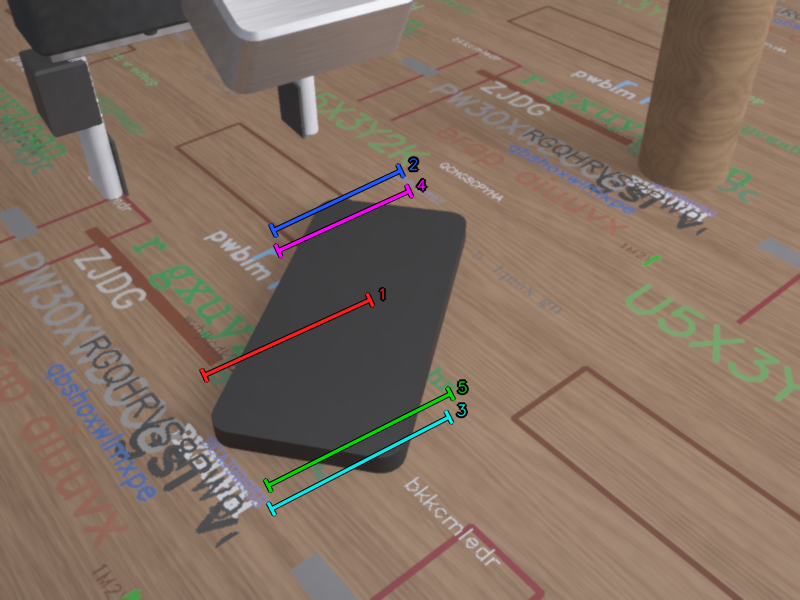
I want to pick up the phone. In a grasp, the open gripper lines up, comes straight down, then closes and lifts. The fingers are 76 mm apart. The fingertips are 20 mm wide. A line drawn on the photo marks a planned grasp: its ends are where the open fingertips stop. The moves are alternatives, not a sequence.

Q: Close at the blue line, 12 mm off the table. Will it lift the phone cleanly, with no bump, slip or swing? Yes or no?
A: No

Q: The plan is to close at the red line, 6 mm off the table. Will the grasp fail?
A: Yes.

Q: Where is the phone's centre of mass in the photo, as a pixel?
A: [355, 313]
